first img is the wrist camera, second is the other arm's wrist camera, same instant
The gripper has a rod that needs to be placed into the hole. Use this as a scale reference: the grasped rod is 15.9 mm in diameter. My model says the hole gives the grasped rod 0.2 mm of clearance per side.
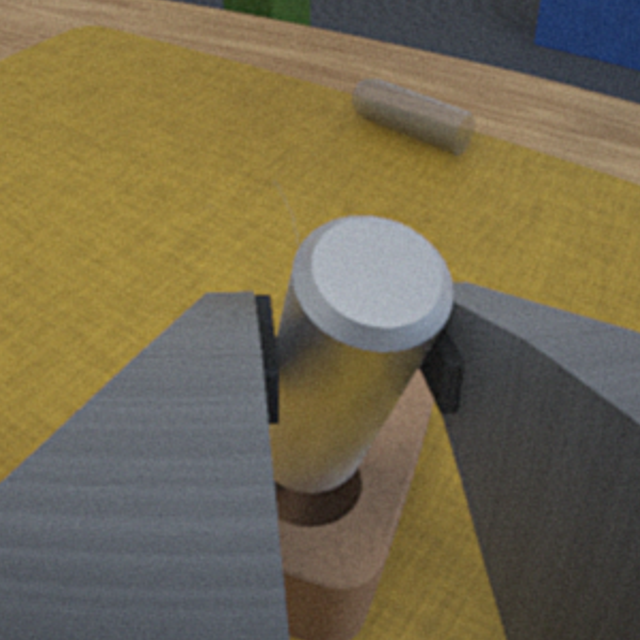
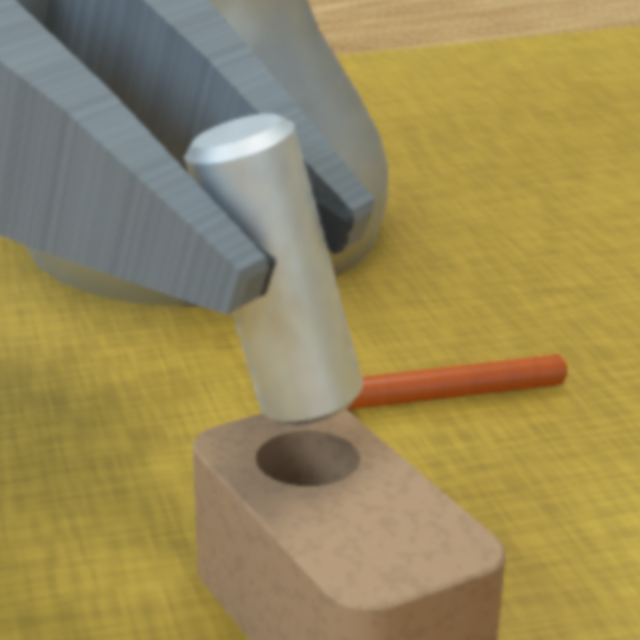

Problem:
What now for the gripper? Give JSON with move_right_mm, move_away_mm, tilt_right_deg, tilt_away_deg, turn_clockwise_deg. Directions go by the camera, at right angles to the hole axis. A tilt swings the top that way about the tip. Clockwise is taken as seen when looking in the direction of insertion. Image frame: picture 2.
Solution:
{"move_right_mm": -1.0, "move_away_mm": -0.3, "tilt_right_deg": 15, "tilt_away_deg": -4, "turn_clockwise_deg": 0}
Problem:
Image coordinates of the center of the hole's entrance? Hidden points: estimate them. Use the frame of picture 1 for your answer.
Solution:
(309, 482)
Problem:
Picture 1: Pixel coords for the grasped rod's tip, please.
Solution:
(306, 444)
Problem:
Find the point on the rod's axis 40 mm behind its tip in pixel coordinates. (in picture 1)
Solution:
(369, 291)
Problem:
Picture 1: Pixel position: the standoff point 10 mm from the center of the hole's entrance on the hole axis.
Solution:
(313, 445)
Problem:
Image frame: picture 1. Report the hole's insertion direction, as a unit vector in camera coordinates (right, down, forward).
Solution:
[0.02, 0.85, 0.53]
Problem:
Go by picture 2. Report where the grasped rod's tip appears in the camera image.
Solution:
(314, 404)
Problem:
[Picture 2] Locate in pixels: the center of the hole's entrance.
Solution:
(307, 457)
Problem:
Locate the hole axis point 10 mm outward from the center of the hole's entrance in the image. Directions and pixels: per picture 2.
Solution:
(308, 401)
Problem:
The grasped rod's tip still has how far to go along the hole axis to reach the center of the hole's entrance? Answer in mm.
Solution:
9.4 mm
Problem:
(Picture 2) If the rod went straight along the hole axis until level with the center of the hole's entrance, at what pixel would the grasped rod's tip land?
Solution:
(313, 456)
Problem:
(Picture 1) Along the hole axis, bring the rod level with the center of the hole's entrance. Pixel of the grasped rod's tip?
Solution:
(304, 479)
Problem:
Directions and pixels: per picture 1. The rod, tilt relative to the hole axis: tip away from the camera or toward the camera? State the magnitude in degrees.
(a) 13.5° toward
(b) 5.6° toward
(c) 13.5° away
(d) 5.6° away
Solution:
c
